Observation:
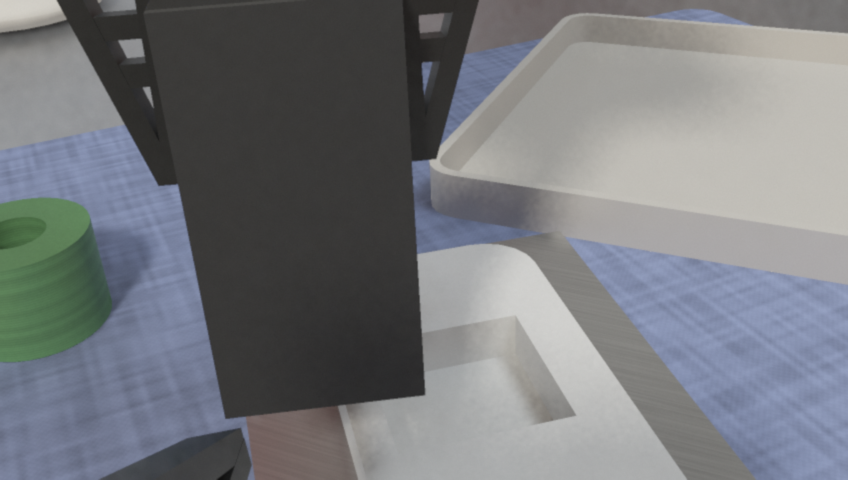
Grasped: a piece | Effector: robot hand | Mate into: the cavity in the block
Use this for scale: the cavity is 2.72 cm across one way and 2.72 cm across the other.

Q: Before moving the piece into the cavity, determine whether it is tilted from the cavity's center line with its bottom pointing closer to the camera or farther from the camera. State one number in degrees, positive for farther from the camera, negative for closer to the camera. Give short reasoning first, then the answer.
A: Bottom at x=323, y=348
30 mm back along its center line: x=298, y=150
If it were straight, that would be at x=298, y=150
The difference has a component of 0.0 px farther from the camera
At about 3.49 px/mm, that's 0.0 / 3.49 = 0.0 mm
Its top leans asin(0.0 / 30) = 0° that way
So: 0
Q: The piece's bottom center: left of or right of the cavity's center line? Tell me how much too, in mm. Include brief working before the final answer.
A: Bottom at x=323, y=348, cavity at x=462, y=378
Gap along the axis ≈ 16.4 mm
Pushed straight in, it lands at x=334, y=438
Its miss has a component of 132.1 px left
Scale that way ≈ 6.58 px/mm
Offset = 132.1 / 6.58 = 20.1 mm
So: left, 20.1 mm
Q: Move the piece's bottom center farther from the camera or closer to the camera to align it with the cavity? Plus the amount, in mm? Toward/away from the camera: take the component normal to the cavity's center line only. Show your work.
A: Bottom at x=323, y=348, cavity at x=462, y=378
Gap along the axis ≈ 16.4 mm
Pushed straight in, it lands at x=334, y=438
Its miss has a component of 49.1 px closer to the camera
Scale that way ≈ 4.33 px/mm
Offset = 49.1 / 4.33 = 11.3 mm
So: farther, 11.3 mm
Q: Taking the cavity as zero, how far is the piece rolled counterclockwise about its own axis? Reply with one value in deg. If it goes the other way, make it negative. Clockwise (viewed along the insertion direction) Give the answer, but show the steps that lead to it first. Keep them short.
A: Across its bottom, its midline runs from x=230, y=359 to x=414, y=338
Matched to the cavity, that would run from x=230, y=366 to x=412, y=331
So it's rolled about 7° clockwise
So: -7
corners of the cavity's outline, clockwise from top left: x=361, y=344, x=515, y=315, x=576, y=415, x=398, y=454
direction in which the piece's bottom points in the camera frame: [0.05, 0.86, 0.51]
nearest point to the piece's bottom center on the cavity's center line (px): x=459, y=291
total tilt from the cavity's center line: 0 deg
